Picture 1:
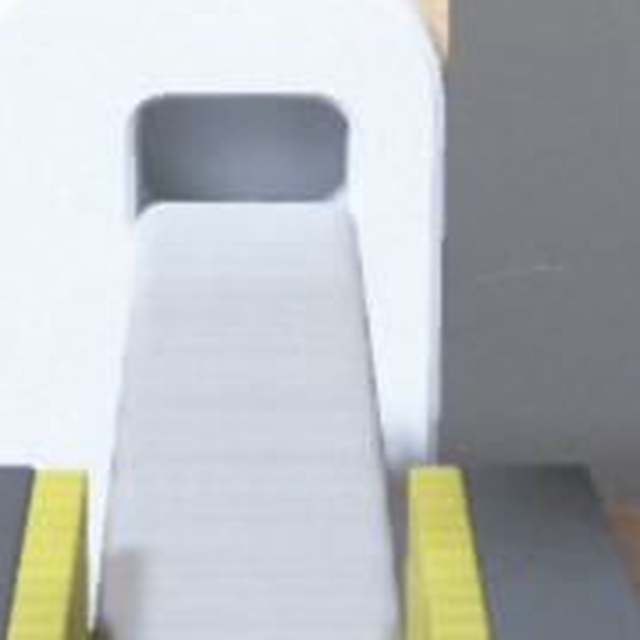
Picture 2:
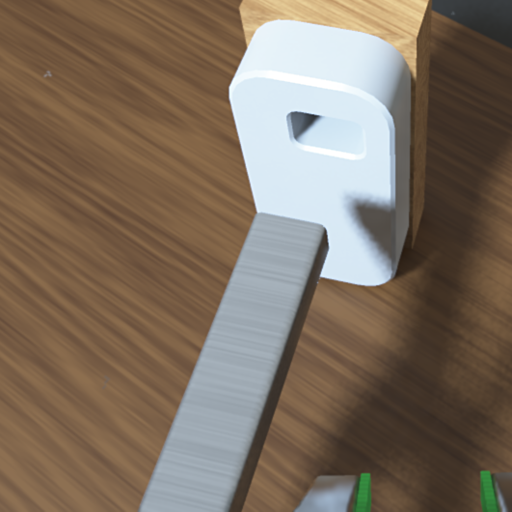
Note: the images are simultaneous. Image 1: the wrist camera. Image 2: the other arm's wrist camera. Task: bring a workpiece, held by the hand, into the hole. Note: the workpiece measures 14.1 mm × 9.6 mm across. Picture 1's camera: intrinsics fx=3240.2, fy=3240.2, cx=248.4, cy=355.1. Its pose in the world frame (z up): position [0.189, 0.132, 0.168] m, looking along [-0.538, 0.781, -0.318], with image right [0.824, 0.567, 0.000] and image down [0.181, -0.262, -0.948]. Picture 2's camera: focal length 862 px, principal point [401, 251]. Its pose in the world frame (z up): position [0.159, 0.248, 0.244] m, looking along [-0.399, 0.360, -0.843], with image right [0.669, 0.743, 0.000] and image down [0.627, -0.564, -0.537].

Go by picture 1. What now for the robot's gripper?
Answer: It's lined up and straight, so slide it straight in.
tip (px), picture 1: [247, 274]
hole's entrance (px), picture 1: [242, 176]
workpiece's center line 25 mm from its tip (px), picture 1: [247, 405]
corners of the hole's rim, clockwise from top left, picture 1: [133, 102], [351, 102], [350, 250], [134, 250]
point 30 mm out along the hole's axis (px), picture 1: [241, 305]
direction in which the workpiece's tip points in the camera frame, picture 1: [0.00, -0.32, 0.95]
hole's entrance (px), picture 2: [326, 135]
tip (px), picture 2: [293, 231]
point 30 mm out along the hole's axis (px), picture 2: [282, 255]
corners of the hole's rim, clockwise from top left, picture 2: [288, 111], [361, 125], [363, 159], [293, 146]
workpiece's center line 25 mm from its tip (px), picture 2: [251, 346]
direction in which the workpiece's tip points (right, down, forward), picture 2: [0.23, -0.82, 0.52]
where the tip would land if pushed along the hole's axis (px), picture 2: [328, 135]
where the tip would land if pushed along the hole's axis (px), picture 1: [247, 172]

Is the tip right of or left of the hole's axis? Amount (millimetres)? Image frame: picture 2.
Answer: 0.2 mm right
